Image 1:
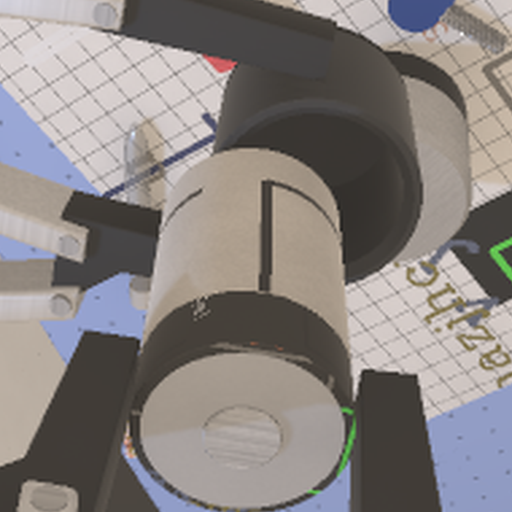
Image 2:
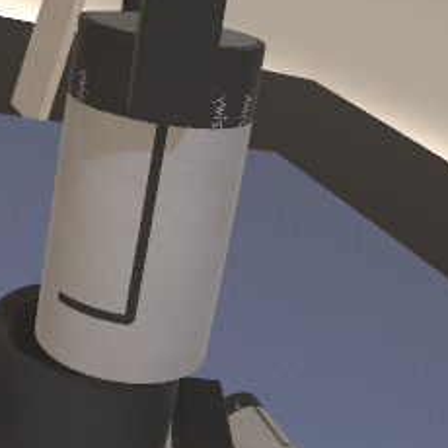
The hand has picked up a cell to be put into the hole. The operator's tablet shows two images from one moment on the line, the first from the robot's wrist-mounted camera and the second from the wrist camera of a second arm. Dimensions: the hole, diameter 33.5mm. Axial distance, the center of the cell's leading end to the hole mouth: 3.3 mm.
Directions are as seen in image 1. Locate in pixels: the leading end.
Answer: (250, 225)

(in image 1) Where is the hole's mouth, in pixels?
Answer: (314, 198)

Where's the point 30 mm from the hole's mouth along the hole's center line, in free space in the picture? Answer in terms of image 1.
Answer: (313, 282)

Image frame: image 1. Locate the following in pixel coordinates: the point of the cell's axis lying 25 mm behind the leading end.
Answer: (247, 299)

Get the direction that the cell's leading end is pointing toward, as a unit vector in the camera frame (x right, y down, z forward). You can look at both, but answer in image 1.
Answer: [0.01, -0.32, 0.95]

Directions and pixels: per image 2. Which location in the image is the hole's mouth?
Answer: (88, 325)

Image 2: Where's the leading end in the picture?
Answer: (120, 341)

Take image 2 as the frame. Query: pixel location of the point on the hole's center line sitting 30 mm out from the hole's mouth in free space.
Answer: (107, 188)

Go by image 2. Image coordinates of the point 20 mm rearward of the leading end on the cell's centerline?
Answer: (136, 246)

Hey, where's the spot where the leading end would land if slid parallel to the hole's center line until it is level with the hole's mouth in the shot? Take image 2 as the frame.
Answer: (117, 355)

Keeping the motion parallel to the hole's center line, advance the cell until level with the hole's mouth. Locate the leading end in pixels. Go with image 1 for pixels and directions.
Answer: (251, 217)

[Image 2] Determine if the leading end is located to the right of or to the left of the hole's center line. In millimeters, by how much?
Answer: 7 mm right

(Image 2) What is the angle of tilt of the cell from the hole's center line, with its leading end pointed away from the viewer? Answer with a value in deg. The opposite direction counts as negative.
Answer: -2.0

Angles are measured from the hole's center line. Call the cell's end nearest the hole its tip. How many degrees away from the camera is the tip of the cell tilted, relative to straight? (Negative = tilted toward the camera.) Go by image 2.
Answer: -2.0°

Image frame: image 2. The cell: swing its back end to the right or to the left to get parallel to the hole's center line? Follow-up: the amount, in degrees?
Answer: 0.7° left

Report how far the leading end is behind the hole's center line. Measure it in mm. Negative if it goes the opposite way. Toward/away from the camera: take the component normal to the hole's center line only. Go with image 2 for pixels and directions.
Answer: -11

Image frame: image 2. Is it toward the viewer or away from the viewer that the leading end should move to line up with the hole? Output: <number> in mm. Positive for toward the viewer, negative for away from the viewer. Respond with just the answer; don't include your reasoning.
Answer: -11

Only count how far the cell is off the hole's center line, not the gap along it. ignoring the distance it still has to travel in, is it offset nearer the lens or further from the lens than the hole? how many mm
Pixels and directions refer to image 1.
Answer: further from the lens, 5 mm
